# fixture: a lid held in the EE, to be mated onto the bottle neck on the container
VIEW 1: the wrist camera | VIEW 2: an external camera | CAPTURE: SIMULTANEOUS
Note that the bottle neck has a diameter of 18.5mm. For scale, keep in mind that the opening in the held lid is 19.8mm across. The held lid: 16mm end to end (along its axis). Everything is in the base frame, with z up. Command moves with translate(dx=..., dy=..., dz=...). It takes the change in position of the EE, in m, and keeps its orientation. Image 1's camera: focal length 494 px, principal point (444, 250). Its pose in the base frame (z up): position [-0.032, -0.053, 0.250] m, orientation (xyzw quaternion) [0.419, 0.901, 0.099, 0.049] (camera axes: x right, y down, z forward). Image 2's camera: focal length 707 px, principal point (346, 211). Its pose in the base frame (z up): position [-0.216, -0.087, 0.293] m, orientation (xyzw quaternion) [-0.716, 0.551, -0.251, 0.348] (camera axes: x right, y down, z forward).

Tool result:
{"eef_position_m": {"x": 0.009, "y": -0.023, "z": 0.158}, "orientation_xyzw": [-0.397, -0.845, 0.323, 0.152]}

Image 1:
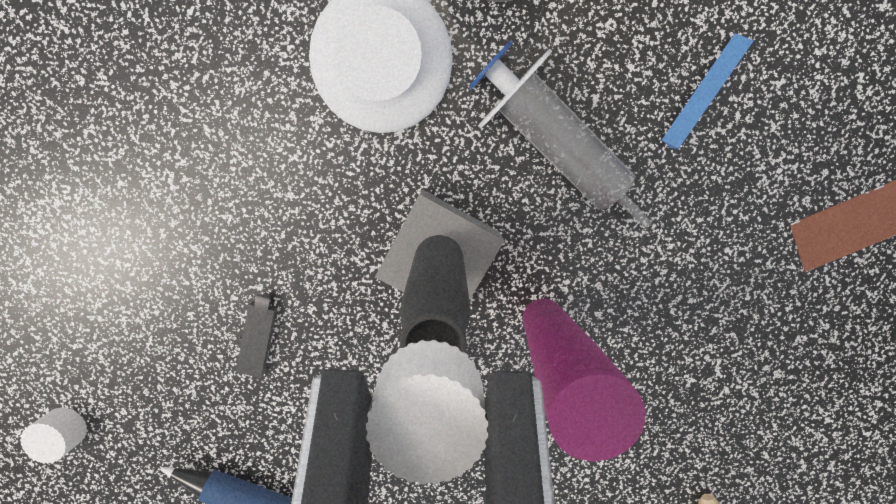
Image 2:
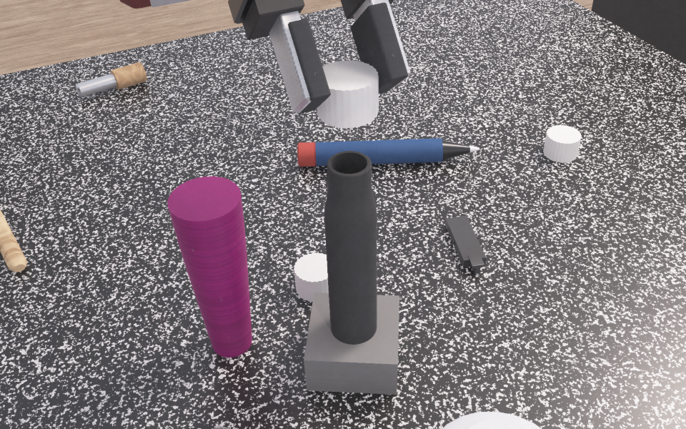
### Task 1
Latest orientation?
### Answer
[-0.397, -0.845, 0.323, 0.152]
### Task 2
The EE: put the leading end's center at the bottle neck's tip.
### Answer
translate(dx=0.000, dy=0.000, dz=-0.024)
